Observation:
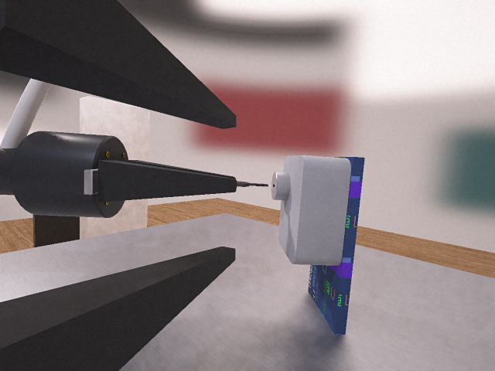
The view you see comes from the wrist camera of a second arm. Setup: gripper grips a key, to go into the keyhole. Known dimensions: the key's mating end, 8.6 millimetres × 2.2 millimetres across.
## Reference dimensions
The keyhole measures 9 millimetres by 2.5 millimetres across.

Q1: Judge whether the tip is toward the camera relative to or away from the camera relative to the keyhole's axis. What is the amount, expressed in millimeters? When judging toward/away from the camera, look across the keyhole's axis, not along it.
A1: Unclear from this view: probably between 17 mm toward and 4 mm away. A closer look or another angle would help.
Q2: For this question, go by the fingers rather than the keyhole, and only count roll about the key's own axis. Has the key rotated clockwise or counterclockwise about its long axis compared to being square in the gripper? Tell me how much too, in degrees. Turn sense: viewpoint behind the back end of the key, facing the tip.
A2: Can't tell exactly from this view: somewhere between 31° clockwise and 23° counterclockwise. I'd look again from closer, or from another side.
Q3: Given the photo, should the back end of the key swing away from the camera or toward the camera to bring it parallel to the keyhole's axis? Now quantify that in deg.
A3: Hard to tell from this view: somewhere between 21° toward and 7° away. I'd look again from closer, or from another side.
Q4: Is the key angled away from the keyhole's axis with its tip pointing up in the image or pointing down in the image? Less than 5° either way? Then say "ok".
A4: ok
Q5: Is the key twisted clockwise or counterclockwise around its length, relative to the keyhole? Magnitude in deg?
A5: Can't tell exactly from this view: probably between 15° clockwise and 39° counterclockwise. A closer look or another angle would help.
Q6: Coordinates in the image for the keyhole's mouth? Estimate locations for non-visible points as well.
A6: (273, 185)
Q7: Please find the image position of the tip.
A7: (268, 185)
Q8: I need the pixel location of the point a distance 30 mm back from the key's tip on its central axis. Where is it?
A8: (237, 183)
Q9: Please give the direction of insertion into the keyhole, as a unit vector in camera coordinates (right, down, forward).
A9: [0.99, 0.06, 0.09]
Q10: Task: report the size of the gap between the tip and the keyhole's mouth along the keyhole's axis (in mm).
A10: 6 mm
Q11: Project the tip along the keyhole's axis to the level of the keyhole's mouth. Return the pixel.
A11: (273, 185)
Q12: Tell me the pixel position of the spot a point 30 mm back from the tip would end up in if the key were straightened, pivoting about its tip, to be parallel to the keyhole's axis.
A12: (237, 183)
